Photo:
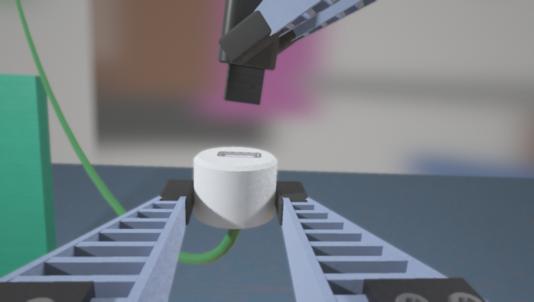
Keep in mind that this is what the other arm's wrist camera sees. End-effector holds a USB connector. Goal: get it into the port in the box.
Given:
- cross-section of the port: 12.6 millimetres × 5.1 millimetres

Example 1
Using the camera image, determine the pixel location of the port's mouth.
x=239, y=154
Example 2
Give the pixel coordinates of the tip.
x=241, y=102
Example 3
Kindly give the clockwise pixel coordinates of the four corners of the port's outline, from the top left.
x=220, y=152, x=258, y=153, x=258, y=157, x=219, y=155
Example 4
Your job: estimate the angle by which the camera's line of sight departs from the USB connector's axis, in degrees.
85°
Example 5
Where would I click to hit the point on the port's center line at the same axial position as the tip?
x=240, y=105
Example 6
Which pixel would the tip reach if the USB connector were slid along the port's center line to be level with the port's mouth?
x=240, y=148
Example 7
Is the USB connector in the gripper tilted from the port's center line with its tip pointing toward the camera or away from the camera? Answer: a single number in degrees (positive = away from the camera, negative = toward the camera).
-1
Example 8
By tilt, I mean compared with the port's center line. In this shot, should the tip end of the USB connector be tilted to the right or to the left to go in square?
It should be tilted to the right.
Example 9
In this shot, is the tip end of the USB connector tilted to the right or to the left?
It's tilted to the left.
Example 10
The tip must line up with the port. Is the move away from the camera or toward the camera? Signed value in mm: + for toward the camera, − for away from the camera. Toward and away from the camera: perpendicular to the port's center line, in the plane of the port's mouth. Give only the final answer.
8.0
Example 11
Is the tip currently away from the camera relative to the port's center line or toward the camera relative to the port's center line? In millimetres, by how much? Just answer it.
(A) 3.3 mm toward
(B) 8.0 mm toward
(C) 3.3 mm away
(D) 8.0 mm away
D
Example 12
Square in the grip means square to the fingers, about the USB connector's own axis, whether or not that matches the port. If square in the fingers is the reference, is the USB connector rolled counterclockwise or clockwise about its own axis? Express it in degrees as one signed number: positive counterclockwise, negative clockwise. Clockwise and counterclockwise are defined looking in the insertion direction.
30
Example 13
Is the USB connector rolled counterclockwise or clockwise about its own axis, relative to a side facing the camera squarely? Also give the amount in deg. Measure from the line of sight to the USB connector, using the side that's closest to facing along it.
Counterclockwise, 11°
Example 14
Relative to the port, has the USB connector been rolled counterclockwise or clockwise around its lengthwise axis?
Counterclockwise
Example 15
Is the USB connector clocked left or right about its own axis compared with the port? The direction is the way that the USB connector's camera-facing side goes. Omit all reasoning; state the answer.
Right
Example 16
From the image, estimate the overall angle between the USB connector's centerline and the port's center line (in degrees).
6°
